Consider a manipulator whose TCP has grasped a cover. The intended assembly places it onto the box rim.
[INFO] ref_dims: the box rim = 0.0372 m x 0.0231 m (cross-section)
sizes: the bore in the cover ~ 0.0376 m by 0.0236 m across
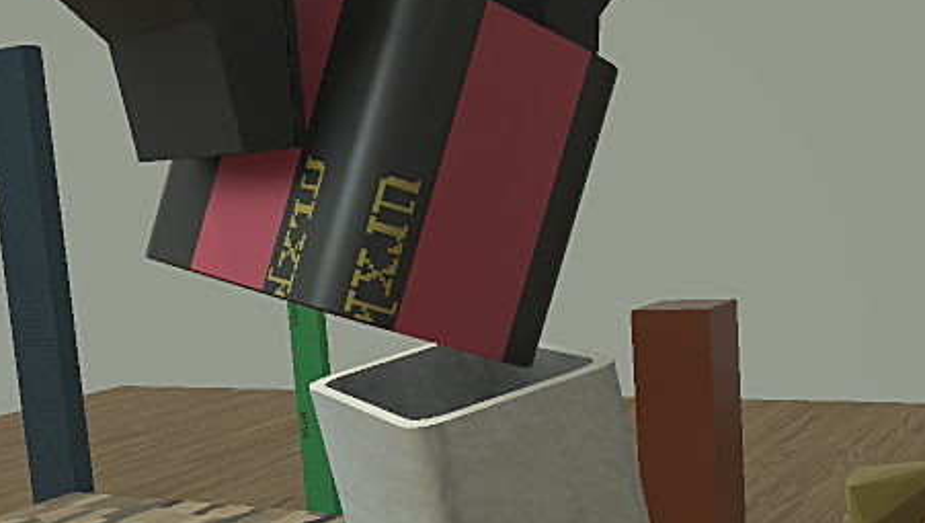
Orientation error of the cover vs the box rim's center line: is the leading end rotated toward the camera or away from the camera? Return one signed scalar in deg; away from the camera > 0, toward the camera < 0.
-9
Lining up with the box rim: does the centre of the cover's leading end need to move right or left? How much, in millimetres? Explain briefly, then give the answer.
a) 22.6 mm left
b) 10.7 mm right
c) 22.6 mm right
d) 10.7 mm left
Leading end at (329, 311), box rim at (449, 373)
Gap along the axis ≈ 9.8 mm
Pushed straight on, it lands at (352, 398)
Its miss has a component of 99.6 px left
Scale that way ≈ 9.27 px/mm
Offset = 99.6 / 9.27 = 10.7 mm
Answer: b
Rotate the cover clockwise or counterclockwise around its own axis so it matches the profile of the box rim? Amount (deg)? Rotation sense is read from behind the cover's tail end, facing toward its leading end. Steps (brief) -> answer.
Across its leading end, its midline runs from (220, 280) to (426, 338)
Matched to the box rim, that would run from (204, 275) to (445, 344)
So it's rolled about 18° counterclockwise
Answer: clockwise, 18°
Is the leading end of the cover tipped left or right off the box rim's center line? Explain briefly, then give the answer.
Leading end at (329, 311)
30 mm back along its center line: (407, 36)
If it were straight, that would be at (254, 27)
The difference has a component of 147.0 px right
At about 9.69 px/mm, that's 147.0 / 9.69 = 15.2 mm
Its tail end leans asin(15.2 / 30) = 30° that way, so its leading end points left
Answer: left
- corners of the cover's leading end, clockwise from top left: (126, 251), (322, 306), (554, 376), (340, 317)
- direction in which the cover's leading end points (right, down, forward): [-0.28, 0.96, 0.05]
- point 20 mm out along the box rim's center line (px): (404, 191)
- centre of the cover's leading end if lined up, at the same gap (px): (427, 285)
